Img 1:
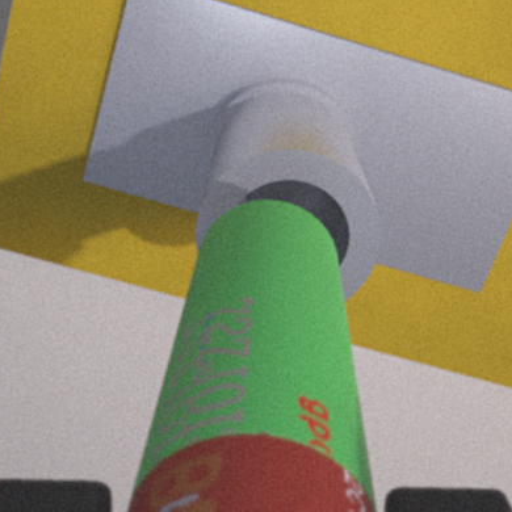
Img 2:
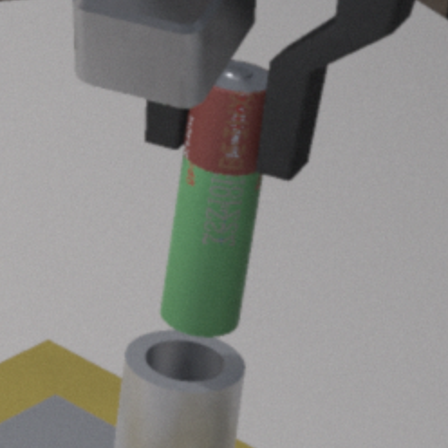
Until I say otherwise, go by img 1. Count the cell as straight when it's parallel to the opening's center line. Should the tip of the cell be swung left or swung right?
It should be swung left.

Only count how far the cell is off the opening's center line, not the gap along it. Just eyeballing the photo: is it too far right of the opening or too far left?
It's too far left.

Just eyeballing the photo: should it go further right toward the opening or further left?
It should go further right.

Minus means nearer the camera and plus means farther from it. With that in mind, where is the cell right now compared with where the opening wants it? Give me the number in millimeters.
-3.5 mm
